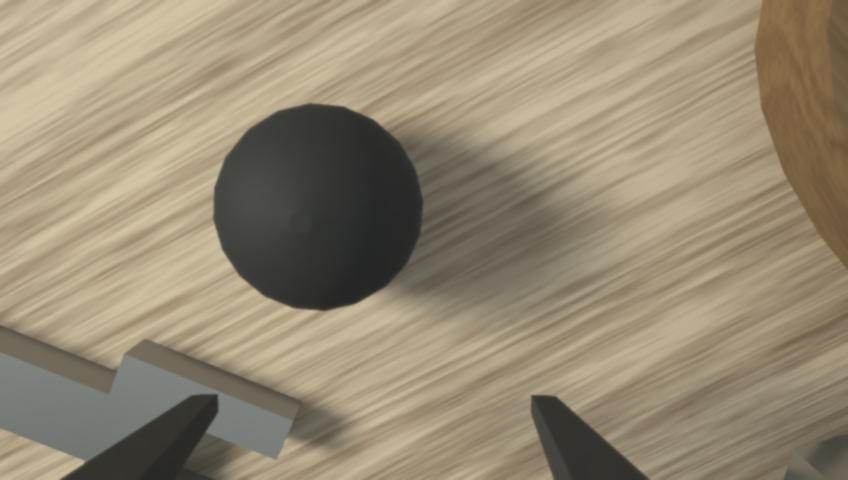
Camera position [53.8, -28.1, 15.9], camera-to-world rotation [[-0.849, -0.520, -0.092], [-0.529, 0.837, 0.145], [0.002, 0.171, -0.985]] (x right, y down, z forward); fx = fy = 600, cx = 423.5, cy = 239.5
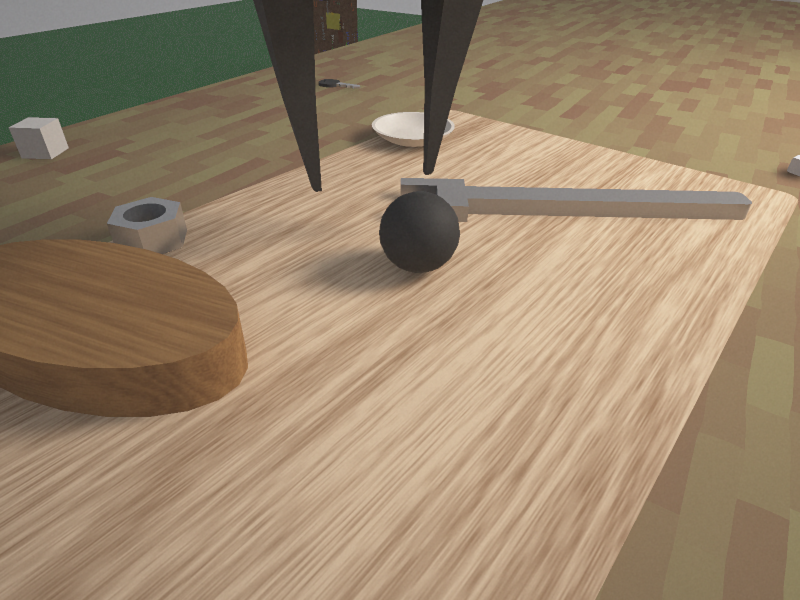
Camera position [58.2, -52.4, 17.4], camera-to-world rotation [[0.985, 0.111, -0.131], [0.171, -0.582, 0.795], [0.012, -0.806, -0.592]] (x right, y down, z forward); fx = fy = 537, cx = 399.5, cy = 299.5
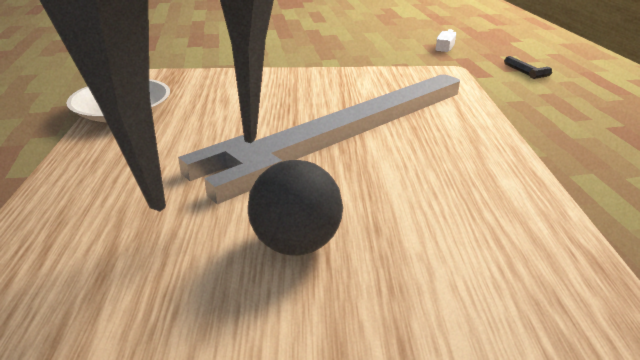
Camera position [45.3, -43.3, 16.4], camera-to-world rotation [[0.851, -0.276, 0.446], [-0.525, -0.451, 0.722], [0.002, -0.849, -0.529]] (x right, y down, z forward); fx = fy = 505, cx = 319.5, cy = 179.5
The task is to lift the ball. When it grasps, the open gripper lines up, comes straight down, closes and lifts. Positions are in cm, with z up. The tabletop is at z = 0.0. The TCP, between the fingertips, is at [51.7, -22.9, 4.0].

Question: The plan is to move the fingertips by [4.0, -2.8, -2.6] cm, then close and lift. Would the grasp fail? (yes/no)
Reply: no

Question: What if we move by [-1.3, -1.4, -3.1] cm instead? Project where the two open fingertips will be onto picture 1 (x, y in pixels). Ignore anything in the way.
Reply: [329, 332] and [582, 333]
